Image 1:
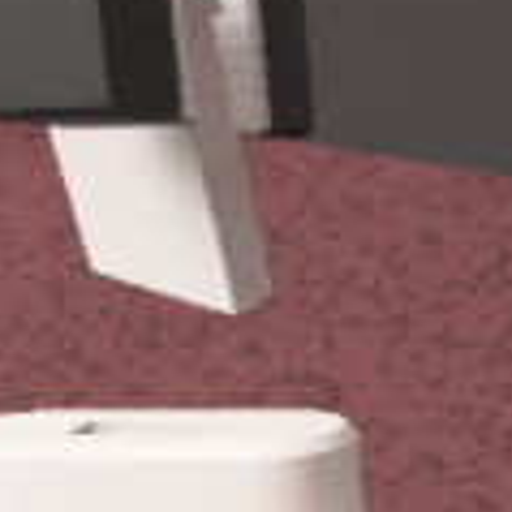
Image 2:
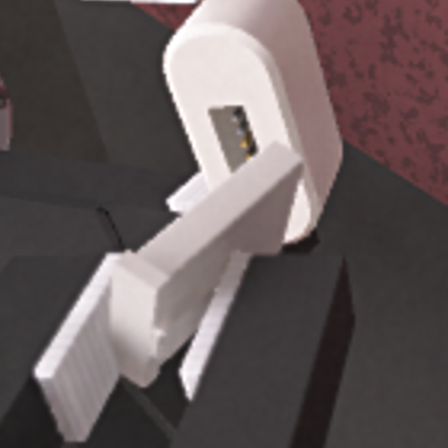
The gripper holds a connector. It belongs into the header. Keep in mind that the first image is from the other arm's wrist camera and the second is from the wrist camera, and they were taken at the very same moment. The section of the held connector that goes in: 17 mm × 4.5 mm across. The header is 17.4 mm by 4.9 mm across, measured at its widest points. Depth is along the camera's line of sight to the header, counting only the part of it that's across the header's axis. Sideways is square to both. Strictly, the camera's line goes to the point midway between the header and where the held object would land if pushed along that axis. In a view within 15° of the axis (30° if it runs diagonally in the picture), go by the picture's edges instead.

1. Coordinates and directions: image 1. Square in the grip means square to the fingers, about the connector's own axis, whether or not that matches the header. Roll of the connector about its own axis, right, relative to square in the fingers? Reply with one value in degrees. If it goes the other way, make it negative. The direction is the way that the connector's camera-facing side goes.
-23.4
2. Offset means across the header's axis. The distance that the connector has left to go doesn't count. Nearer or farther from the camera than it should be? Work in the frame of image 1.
farther
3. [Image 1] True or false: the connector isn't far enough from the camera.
False
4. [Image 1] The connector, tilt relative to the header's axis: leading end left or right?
Right
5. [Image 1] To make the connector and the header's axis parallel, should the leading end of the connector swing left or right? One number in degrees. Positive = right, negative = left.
-7.8
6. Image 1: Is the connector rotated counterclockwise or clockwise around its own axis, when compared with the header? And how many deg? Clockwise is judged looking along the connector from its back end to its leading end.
Clockwise, 29.7°
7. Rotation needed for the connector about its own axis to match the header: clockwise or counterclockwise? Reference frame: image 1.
Counterclockwise
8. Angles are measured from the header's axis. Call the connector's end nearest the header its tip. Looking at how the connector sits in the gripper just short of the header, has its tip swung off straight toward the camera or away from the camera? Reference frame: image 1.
Its tip has swung 20.1° away from the camera.
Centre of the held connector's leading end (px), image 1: (181, 284)
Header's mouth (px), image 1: (182, 427)
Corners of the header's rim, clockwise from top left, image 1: (62, 434), (88, 421), (295, 421), (280, 434)
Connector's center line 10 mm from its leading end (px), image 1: (152, 172)
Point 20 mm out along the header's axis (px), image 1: (154, 175)
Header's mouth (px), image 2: (245, 164)
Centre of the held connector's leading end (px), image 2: (278, 195)
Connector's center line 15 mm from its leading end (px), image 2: (196, 269)
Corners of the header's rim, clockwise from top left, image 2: (206, 107), (243, 104), (281, 216), (246, 218)
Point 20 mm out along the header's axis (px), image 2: (194, 257)
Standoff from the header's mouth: 11 mm
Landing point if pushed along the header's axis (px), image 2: (300, 149)
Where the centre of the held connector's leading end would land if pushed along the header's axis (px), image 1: (194, 407)
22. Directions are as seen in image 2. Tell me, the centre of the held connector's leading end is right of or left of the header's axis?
Right
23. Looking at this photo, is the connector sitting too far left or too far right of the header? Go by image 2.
It's sitting too far right.
